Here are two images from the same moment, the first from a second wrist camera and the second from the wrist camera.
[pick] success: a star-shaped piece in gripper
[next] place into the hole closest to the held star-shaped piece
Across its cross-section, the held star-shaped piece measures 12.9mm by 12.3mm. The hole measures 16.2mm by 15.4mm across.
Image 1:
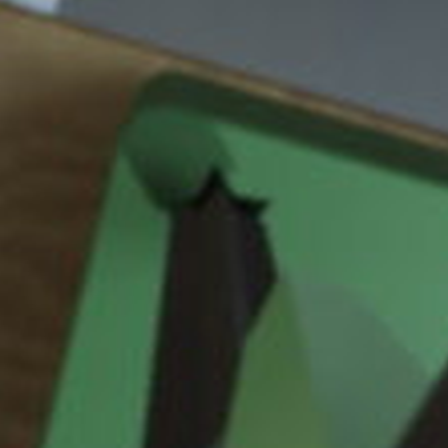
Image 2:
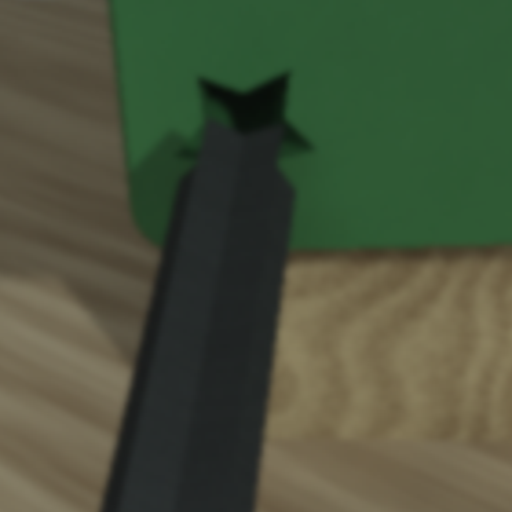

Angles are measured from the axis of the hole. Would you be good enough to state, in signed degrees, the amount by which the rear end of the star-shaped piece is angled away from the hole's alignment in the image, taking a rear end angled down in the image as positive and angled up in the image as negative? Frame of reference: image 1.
-2°

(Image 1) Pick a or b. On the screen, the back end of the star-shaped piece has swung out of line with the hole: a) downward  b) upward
b

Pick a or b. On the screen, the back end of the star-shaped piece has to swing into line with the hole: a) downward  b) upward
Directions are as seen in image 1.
a

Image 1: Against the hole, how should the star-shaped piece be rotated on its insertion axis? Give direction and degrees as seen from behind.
Anticlockwise 8°

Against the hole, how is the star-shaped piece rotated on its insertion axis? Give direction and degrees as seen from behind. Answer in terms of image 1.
Clockwise 8°
